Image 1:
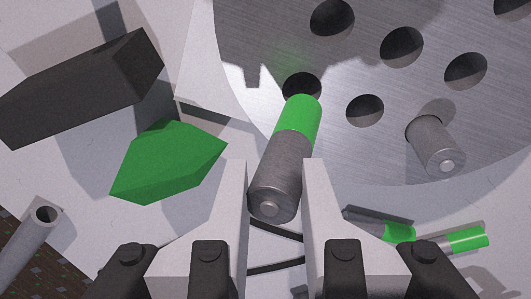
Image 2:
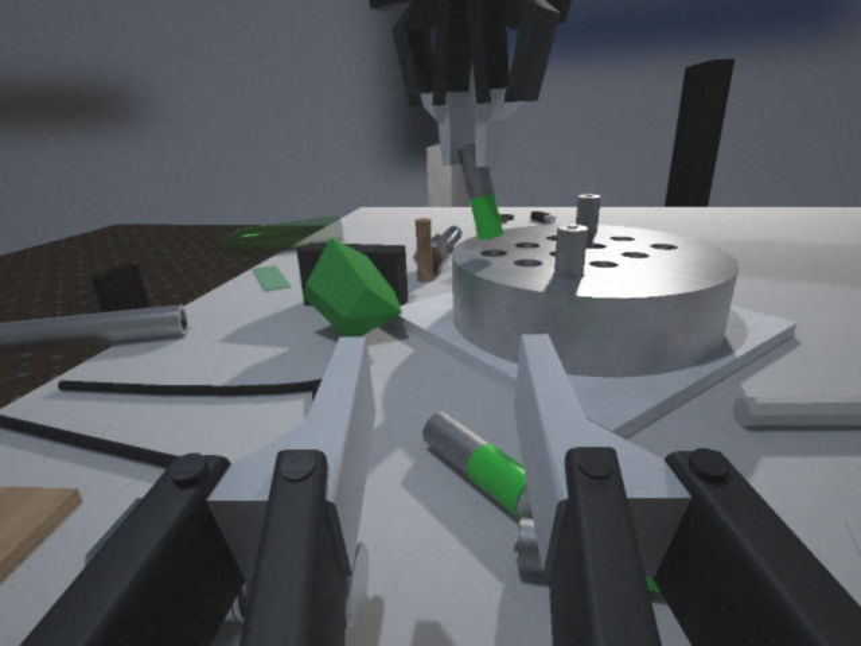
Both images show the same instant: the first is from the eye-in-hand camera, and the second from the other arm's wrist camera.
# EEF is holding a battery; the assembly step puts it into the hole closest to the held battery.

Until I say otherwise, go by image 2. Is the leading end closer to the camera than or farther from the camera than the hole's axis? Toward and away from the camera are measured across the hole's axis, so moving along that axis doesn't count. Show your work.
Image 2: leading end at (491, 237), hole at (493, 253)
Image 1: leading end at (303, 110), hole at (301, 90)
Let g be the gap along the axis, d the offset away from image 2's camera, and s the offset to the right in image 2
s ≈ -1.6 mm
In image 2 it looks 8.9 mm out along the axis: 0.97 g + 0.26 d = 8.9
In image 1 it looks 7.2 mm out along the axis: 0.44 g - 0.86 d - 0.26 s = 7.2
Solving: g = 9.9 mm, d = -2.8 mm
Final answer: Closer
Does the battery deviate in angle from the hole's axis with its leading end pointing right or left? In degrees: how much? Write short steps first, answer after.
Leading end at (491, 237)
50 mm back along its center line: (470, 146)
If it were straight, that would be at (492, 143)
The difference has a component of 22.3 px left
At about 1.89 px/mm, that's 22.3 / 1.89 = 11.8 mm
Its back end leans asin(11.8 / 50) = 14° that way, so its leading end points right
Final answer: Right, 14°
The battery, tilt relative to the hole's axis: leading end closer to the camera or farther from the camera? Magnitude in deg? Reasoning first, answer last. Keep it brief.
If it were straight, the battery would be seen about 77° from end-on
It's seen about 82° from end-on
Its back end leans 82 - 77 = 5° farther from the camera, so its leading end points closer to the camera
Final answer: Closer, 5°
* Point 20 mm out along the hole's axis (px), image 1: (306, 116)
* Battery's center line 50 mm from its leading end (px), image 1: (269, 207)
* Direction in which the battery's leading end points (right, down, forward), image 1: [0.26, -0.59, 0.76]
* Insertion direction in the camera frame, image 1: [0.01, -0.58, 0.82]
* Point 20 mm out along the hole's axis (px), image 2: (494, 218)
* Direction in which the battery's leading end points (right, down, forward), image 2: [0.26, 0.93, 0.27]
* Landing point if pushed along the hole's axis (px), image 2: (491, 254)
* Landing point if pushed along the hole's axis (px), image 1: (301, 98)
